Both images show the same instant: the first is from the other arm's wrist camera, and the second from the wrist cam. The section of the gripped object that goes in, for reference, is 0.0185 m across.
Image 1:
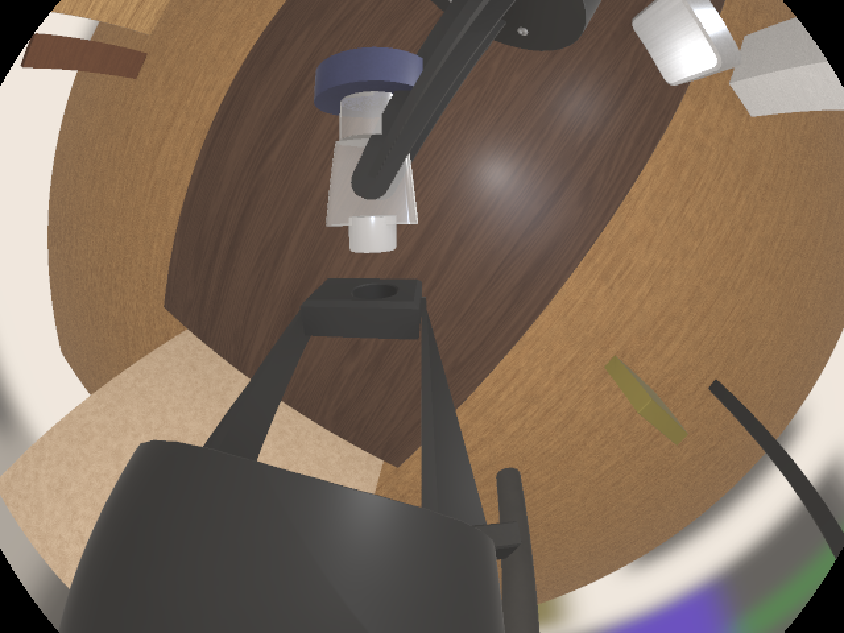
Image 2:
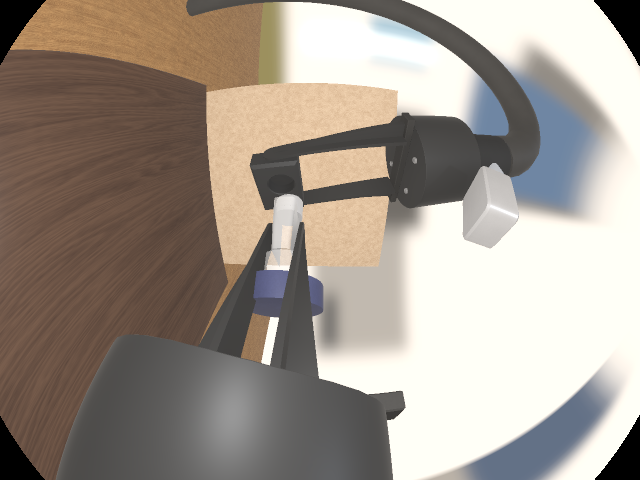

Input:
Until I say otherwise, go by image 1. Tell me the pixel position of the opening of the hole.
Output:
(374, 290)
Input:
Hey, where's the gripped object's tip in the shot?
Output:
(372, 249)
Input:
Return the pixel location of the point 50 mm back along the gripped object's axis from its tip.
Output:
(372, 124)
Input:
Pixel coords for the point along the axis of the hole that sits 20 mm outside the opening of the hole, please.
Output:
(372, 245)
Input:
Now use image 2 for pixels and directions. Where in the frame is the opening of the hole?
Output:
(281, 184)
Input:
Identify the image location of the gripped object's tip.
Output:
(289, 202)
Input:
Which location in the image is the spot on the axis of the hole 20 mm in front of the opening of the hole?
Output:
(279, 205)
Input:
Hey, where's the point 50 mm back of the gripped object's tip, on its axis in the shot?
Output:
(283, 270)
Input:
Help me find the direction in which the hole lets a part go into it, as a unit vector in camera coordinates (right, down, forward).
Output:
[-0.05, -0.85, 0.52]
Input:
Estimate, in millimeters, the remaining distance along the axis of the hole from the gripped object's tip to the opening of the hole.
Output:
20.0 mm
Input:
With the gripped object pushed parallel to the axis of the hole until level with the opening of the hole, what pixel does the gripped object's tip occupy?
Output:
(290, 182)
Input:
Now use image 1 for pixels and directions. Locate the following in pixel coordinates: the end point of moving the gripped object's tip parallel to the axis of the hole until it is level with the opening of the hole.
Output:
(375, 296)
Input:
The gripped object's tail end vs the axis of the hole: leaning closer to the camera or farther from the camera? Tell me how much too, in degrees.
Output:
Farther, 3 deg
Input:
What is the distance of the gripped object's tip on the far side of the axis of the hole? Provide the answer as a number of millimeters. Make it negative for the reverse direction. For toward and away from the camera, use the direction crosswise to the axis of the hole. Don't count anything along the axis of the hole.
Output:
-7.5
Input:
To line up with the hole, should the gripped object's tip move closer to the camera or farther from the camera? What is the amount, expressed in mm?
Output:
Farther, 7.5 mm
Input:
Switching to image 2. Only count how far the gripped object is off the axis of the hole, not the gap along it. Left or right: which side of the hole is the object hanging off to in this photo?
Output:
right
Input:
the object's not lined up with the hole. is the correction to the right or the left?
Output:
to the left
